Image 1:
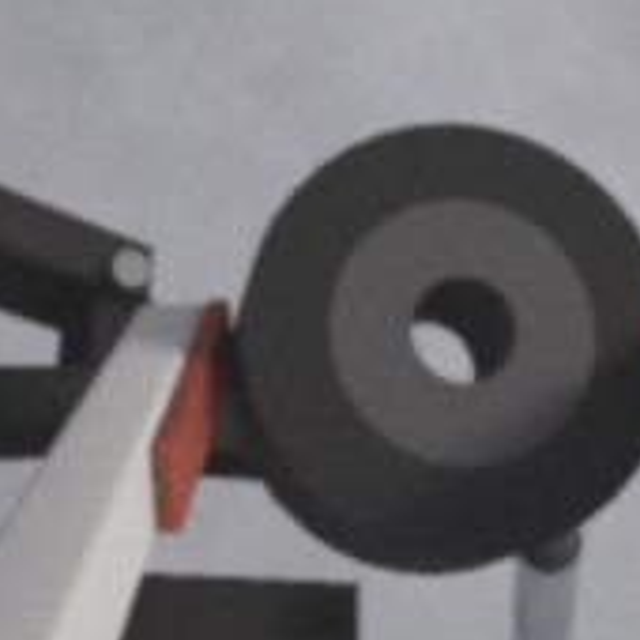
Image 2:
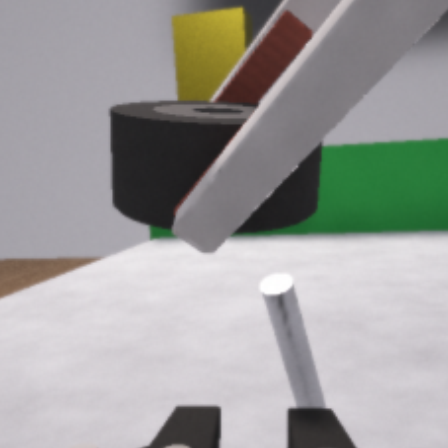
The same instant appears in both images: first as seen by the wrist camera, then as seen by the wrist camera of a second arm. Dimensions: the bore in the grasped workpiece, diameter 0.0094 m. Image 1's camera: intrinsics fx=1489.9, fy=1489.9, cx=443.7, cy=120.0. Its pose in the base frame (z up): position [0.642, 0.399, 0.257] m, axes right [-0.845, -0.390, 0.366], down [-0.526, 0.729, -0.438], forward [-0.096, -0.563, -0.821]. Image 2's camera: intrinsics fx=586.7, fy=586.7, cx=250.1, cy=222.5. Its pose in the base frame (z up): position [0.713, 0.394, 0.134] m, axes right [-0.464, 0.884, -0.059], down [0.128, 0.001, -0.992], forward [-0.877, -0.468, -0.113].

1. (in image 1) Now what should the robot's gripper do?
Swing the grasped workpiece's back end 13 degrees left and 16 degrees away from the camera, pivoting on its leading end. Shift the grasped workpiece 12.9 mm right and 4.8 mm toward the camera. Then slide it straight on.
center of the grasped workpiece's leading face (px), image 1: (425, 371)
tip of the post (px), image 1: (548, 540)
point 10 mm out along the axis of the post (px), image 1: (551, 503)
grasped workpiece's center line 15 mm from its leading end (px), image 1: (457, 336)
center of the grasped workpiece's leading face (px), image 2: (216, 204)
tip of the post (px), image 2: (276, 283)
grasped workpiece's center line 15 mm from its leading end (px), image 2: (218, 125)
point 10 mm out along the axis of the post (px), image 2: (266, 248)
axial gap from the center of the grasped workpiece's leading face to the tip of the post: 29.7 mm
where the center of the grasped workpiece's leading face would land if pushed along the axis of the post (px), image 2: (254, 322)
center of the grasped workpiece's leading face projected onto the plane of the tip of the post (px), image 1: (434, 498)
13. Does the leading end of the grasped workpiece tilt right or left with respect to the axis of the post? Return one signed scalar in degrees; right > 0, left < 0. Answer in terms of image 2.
-18
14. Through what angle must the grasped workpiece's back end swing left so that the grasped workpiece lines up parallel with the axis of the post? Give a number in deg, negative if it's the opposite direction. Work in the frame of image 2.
18
